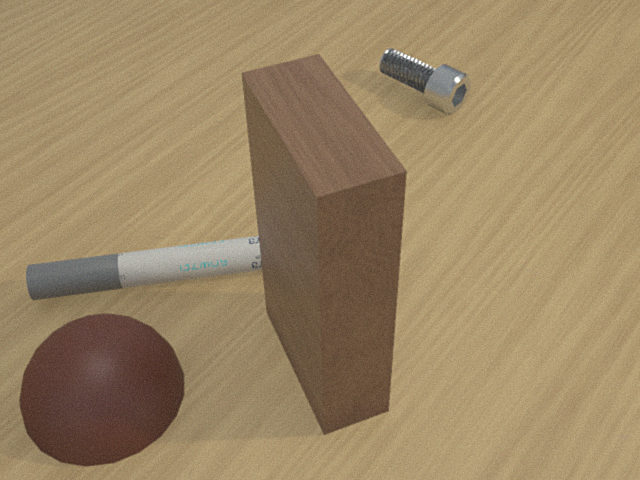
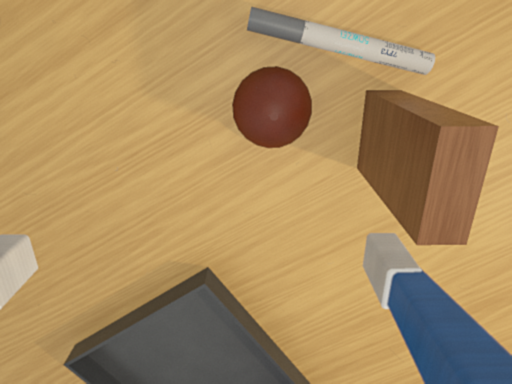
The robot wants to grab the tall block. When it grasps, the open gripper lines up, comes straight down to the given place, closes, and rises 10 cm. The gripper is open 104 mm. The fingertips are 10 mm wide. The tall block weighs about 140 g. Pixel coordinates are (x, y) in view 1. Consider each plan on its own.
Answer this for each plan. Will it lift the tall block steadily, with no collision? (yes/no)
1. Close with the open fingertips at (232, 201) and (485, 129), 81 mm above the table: yes
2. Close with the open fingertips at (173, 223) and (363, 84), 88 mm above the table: no
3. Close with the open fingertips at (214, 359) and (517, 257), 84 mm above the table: no
